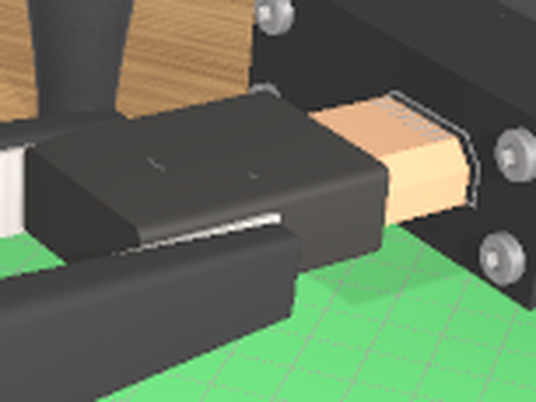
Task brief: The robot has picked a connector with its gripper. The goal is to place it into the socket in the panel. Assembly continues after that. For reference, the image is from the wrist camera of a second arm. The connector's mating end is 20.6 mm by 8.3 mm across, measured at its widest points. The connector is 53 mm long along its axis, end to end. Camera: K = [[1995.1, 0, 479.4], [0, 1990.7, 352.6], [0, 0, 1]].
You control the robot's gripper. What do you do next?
It's lined up and straight, so push it straight in.
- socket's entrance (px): [425, 142]
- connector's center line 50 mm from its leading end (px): [102, 223]
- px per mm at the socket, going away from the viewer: 4.6
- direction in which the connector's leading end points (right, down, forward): [0.74, -0.26, 0.63]
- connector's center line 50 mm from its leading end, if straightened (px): [102, 223]
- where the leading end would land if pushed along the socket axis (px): [425, 142]
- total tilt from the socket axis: 0°
